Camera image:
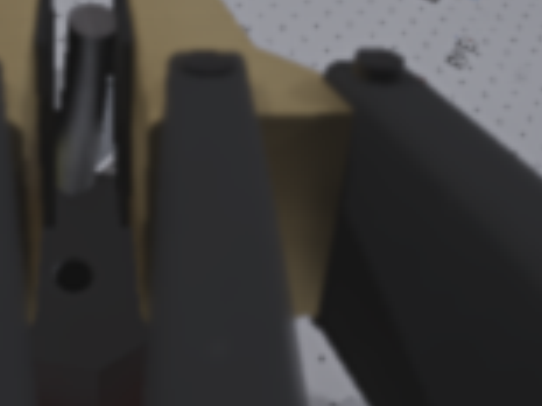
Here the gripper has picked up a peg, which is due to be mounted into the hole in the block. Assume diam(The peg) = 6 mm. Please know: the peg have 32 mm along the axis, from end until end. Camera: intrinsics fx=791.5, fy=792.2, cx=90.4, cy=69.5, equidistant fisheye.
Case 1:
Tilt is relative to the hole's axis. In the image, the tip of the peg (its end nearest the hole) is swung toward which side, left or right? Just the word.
left
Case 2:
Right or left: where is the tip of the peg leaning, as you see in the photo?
left
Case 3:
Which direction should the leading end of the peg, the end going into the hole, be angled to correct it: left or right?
right
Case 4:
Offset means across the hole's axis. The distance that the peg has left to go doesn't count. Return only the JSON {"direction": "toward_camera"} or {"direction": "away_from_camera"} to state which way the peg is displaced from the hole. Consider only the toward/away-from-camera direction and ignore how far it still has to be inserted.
{"direction": "toward_camera"}
